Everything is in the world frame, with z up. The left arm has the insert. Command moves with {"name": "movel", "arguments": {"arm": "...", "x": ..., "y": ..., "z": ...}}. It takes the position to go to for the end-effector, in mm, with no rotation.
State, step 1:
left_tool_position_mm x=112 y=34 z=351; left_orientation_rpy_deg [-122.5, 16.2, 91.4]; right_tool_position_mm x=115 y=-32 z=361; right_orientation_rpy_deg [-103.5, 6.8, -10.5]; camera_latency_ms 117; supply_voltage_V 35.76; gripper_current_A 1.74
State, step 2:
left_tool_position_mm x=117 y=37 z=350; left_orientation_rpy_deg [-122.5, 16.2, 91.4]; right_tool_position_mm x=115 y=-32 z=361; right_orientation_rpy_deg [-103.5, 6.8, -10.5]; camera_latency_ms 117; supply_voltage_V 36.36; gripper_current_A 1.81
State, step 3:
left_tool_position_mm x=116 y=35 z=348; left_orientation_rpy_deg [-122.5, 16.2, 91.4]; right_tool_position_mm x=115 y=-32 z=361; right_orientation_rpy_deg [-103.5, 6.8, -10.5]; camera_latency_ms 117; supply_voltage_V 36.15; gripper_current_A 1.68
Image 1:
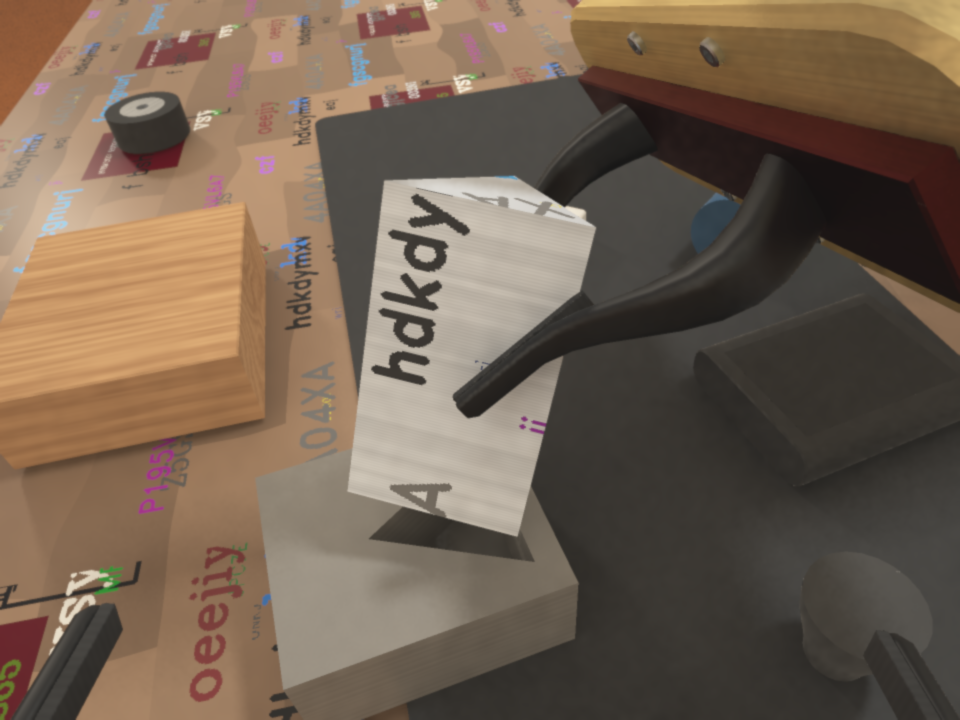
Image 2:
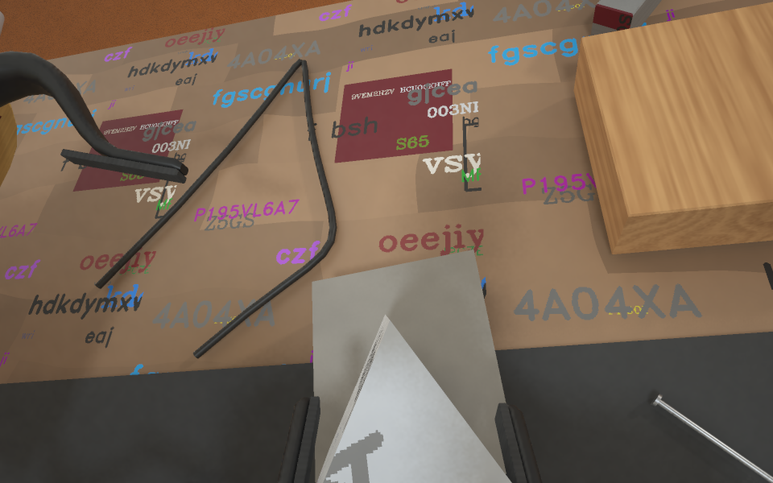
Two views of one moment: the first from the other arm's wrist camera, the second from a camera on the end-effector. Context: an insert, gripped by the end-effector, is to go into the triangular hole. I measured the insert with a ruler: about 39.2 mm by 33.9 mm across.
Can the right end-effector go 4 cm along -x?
{"name": "movel", "arguments": {"arm": "right", "x": 75, "y": -32, "z": 361}}
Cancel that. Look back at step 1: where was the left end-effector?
x=112 y=34 z=351
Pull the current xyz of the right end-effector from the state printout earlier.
x=115 y=-32 z=361
